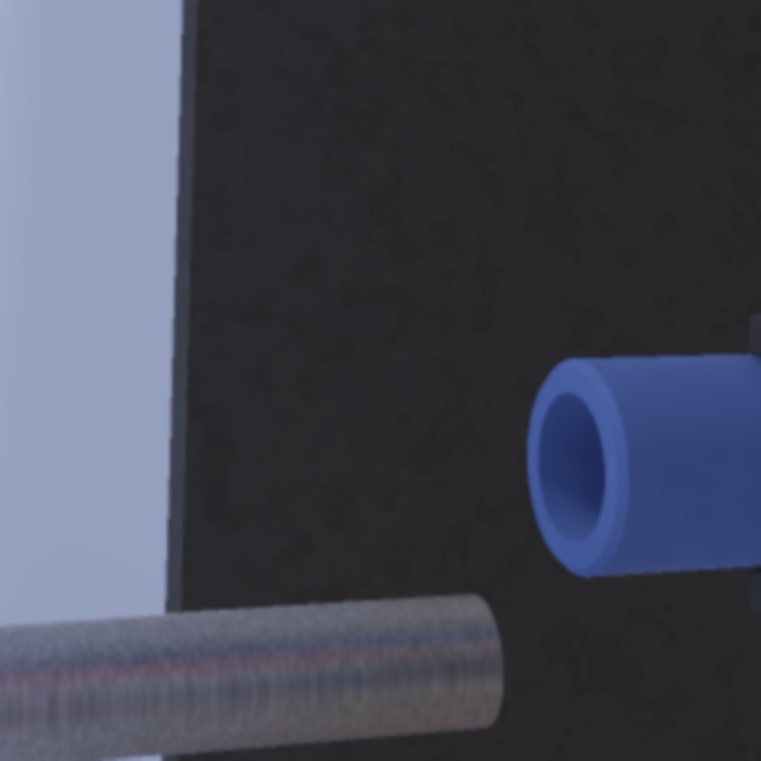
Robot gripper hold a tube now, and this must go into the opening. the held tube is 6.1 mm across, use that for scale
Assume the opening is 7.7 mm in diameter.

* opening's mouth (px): [570, 467]
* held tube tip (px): [477, 660]
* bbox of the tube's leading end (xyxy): [453, 594, 503, 727]
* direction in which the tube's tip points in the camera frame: [0.96, 0.00, 0.29]
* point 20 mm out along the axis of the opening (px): [191, 484]
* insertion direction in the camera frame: [0.95, 0.00, 0.31]
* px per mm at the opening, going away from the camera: 8.7
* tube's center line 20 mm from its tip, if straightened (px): [58, 692]
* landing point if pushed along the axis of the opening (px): [622, 649]

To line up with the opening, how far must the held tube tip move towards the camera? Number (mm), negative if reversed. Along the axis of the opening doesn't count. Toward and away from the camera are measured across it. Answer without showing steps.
-4.0

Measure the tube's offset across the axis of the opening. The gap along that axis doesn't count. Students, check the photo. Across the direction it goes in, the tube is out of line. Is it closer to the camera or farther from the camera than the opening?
Closer
